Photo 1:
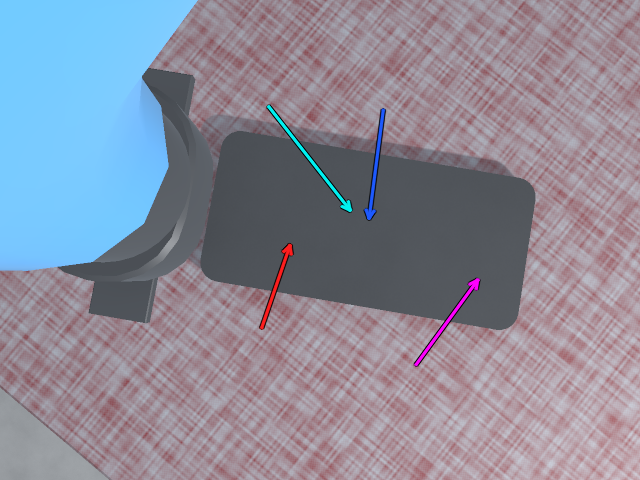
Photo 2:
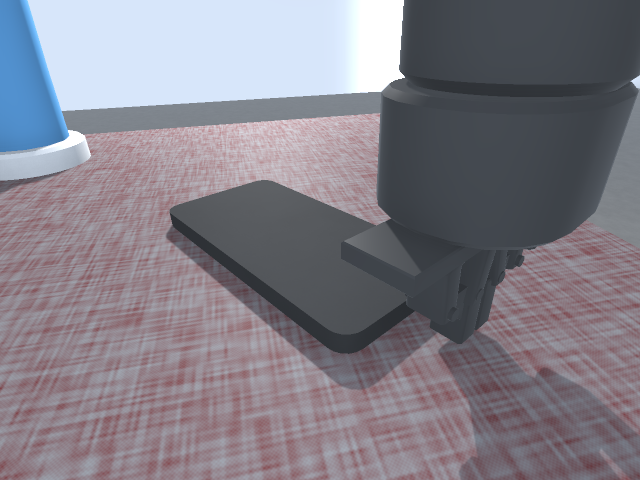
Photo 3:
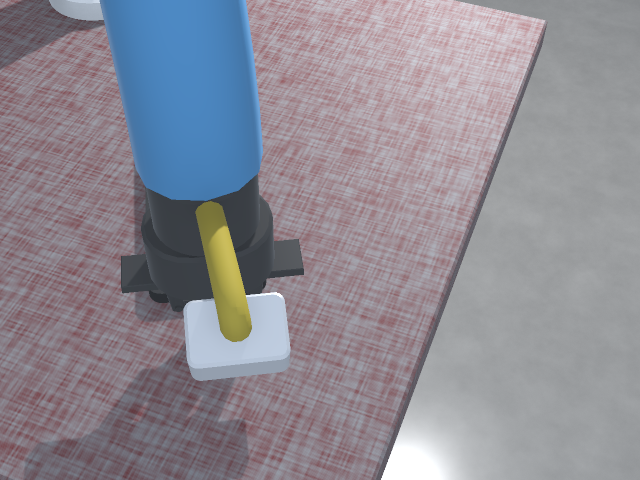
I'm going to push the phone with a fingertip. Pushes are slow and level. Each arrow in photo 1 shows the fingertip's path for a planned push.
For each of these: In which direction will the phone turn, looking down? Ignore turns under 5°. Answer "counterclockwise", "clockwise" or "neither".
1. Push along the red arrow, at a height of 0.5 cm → clockwise
